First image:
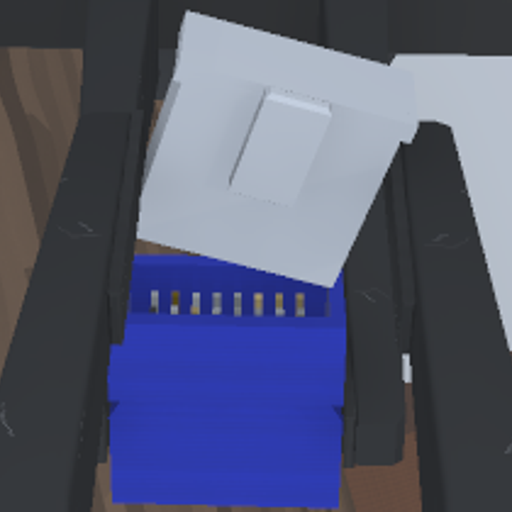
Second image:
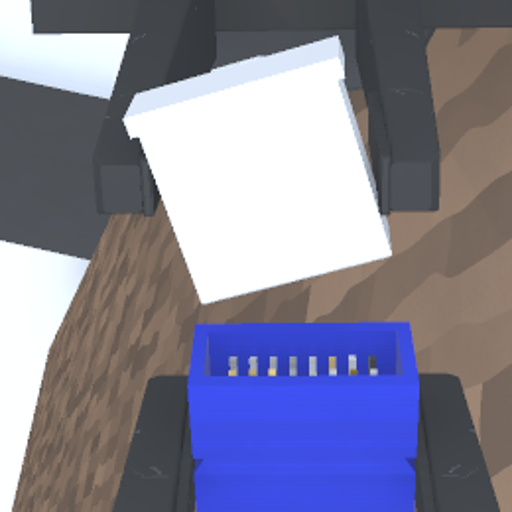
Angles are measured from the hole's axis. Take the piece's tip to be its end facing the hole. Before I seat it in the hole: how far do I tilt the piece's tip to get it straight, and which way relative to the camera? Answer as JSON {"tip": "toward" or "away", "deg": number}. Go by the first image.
{"tip": "toward", "deg": 7.5}
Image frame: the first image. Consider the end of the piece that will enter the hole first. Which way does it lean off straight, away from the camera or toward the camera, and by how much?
Away from the camera, 7.5°
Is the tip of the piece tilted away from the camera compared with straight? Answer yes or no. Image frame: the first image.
yes
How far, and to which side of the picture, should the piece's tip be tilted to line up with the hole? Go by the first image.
16.1° to the right
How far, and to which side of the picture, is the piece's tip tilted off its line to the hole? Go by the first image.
16.1° to the left
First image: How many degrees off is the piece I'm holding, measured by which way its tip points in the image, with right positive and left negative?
-16.1°
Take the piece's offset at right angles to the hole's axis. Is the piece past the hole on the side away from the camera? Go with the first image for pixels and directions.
No
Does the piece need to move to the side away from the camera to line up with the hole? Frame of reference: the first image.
Yes
